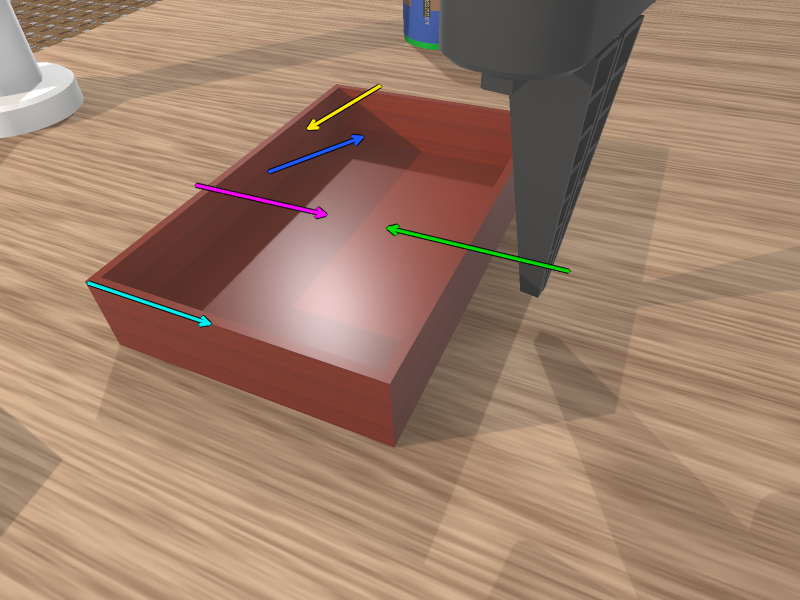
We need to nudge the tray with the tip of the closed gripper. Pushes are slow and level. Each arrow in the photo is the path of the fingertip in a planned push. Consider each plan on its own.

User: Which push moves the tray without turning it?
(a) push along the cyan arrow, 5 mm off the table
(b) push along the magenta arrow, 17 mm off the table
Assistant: (b)

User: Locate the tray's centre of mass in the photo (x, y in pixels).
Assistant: [358, 228]
